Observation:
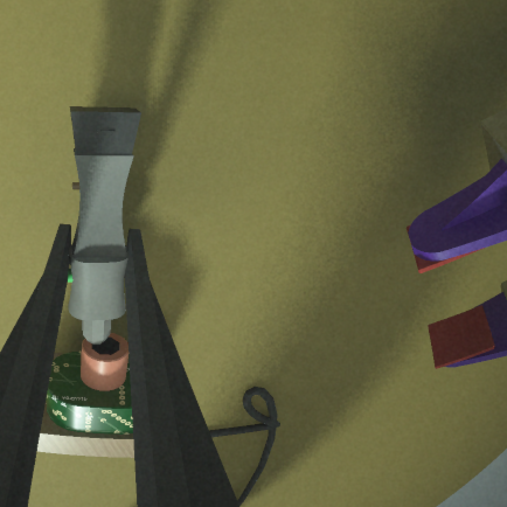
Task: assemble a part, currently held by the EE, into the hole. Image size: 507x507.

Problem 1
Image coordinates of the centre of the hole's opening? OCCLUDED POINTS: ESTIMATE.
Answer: (105, 345)

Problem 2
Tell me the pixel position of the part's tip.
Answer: (96, 338)

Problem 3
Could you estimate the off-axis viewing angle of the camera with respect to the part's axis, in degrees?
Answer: 48.6

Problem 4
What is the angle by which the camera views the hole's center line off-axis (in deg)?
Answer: 49.4

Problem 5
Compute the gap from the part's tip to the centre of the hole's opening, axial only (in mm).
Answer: 2.3

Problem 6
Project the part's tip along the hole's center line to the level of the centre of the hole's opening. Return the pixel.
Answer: (95, 343)

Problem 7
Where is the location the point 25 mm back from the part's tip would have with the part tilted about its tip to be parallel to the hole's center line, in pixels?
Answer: (100, 277)

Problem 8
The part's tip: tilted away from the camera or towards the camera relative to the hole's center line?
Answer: Away

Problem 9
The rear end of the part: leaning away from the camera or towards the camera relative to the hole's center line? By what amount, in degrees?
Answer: 1.7° towards

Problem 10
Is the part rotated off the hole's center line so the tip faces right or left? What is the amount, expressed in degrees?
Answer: 1.4° right

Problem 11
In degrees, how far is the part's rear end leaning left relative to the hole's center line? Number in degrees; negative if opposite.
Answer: +1.4

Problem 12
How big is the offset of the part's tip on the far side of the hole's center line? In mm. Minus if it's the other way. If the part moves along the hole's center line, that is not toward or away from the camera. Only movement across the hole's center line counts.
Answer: +0.7
